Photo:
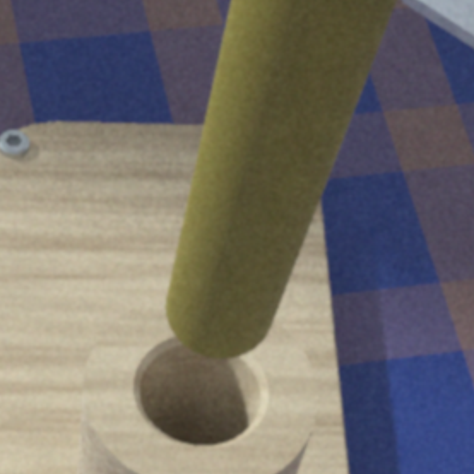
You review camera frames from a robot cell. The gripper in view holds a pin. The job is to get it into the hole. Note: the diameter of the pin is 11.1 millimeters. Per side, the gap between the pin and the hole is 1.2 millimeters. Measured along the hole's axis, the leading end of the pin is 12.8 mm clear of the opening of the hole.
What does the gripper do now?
Swing the pin's tail end 2° left and 9° away from the camera, pivoting on its leading end. Move the pin 1.5 mm toward the camera. Then slide it straight in.

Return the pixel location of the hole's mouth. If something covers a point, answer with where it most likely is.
[201, 389]

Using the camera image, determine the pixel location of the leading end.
[219, 309]

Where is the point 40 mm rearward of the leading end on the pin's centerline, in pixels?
[294, 58]

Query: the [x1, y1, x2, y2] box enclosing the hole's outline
[140, 339, 261, 442]

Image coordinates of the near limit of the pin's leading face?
[209, 357]

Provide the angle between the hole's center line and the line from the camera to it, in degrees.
34°

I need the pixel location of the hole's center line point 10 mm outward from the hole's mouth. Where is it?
[212, 336]

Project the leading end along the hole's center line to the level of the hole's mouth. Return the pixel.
[204, 378]
